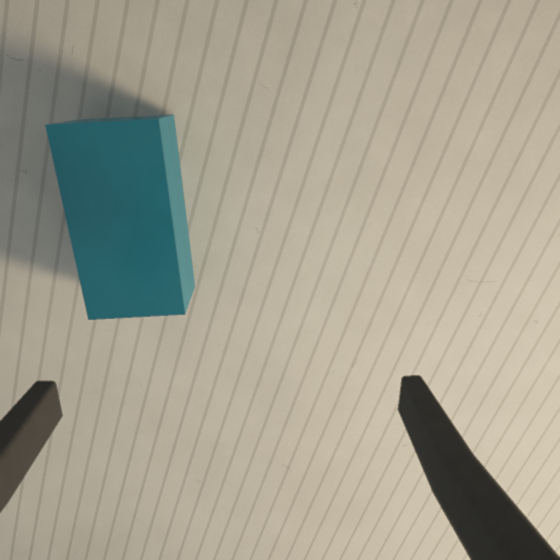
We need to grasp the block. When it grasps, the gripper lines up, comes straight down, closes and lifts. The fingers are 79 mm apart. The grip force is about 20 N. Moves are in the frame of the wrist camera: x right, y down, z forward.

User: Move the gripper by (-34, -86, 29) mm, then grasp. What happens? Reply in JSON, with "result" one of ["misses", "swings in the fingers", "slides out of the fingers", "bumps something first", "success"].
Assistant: {"result": "misses"}
